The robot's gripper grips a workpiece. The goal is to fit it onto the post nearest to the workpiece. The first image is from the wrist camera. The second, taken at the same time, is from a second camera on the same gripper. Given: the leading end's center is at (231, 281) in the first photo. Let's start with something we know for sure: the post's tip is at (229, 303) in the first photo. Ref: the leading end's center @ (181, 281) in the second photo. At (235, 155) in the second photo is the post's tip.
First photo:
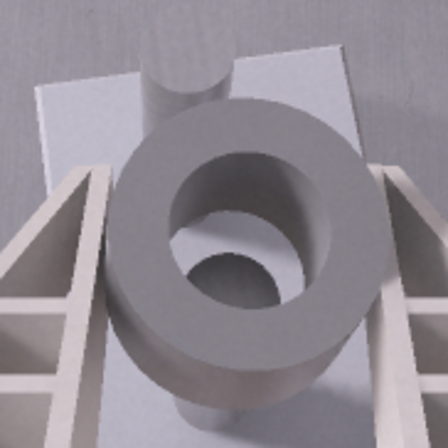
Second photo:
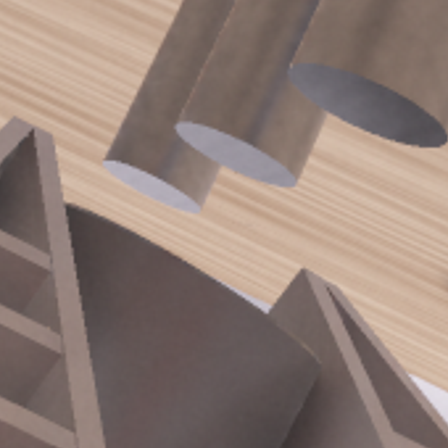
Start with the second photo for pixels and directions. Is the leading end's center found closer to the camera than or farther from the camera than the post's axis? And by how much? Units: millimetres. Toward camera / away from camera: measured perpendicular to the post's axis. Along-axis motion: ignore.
0.2 mm closer
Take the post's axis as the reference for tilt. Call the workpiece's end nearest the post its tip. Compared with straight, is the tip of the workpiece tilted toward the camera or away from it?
The tip is tilted 2° toward the camera.
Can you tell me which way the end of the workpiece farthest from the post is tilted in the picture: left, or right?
Left
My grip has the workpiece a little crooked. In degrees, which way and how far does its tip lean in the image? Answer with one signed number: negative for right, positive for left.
-4°
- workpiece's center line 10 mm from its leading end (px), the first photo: (244, 243)
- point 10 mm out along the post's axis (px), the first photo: (234, 276)
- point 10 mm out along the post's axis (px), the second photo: (173, 287)
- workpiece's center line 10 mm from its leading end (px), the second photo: (106, 417)
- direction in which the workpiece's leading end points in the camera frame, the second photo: [0.52, -0.81, 0.27]
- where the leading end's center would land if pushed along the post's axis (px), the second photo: (240, 156)
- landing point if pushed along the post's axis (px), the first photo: (226, 306)
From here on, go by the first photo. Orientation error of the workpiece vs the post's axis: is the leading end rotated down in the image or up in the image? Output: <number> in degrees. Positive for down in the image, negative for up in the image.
+3
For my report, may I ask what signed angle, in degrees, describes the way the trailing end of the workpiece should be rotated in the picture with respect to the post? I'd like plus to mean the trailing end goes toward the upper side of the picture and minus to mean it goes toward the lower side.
-3°
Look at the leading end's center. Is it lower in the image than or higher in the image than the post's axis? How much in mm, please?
0.3 mm lower
